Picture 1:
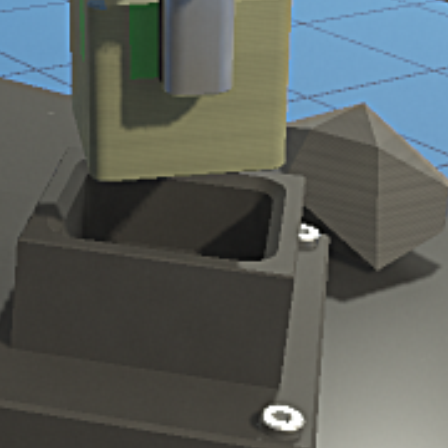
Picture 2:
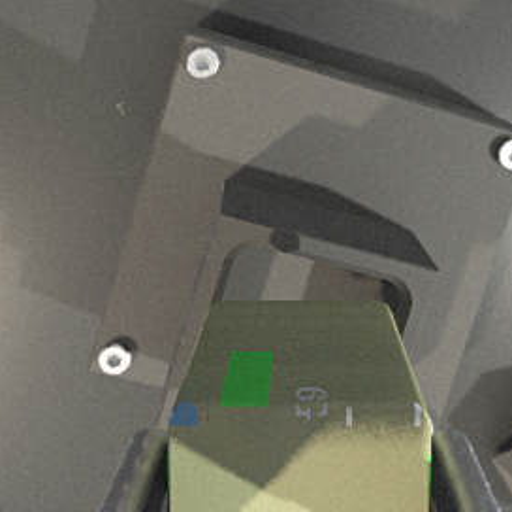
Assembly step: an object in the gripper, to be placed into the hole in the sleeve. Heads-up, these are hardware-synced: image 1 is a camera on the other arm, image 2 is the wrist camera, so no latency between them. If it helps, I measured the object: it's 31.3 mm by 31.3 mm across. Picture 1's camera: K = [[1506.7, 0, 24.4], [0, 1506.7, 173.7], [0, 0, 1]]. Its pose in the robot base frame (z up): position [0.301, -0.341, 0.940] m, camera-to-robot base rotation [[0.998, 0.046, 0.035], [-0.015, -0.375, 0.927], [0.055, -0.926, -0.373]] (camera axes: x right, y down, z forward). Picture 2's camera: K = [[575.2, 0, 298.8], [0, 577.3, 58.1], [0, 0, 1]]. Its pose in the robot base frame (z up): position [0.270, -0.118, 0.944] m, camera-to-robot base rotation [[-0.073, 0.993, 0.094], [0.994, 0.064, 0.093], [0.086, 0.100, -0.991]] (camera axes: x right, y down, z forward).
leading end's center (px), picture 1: (173, 134)
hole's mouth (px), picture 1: (170, 205)
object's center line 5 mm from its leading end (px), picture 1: (173, 107)
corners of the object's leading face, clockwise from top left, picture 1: (72, 102), (244, 91), (284, 169), (94, 182)
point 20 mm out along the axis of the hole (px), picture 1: (181, 94)
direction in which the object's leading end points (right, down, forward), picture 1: [0.04, 0.89, 0.46]
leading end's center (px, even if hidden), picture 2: (299, 391)
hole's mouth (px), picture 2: (298, 349)
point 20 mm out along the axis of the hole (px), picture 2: (309, 425)
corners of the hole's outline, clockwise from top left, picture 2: (239, 245), (407, 289), (354, 447), (188, 410)
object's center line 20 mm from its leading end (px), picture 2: (299, 477)
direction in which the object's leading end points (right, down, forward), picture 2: [0.00, 0.00, 1.00]
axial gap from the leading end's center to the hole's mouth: 13.3 mm
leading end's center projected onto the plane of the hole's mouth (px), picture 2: (293, 344)
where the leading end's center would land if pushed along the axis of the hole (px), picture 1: (166, 207)

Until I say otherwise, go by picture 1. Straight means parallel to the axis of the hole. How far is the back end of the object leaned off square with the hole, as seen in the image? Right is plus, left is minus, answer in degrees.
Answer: -5°

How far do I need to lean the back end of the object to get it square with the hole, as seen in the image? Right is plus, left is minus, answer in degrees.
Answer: 5°

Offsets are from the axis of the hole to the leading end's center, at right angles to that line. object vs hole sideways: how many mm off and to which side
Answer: 0.8 mm, left

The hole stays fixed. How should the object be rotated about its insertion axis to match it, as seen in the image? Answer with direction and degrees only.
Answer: clockwise 17 degrees

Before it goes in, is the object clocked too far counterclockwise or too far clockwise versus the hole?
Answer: counterclockwise

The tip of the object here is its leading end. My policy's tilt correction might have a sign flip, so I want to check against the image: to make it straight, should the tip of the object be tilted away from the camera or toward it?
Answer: The tip should be tilted toward the camera.

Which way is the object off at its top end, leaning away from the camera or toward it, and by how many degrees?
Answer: Toward the camera, 6°

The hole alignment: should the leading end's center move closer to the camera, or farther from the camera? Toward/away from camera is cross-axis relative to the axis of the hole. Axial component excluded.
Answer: farther

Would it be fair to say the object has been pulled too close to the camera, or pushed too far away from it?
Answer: pulled

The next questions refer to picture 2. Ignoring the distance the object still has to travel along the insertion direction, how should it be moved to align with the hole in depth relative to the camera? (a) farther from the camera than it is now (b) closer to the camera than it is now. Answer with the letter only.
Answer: a

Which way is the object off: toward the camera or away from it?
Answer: Toward the camera, 1.1 mm.
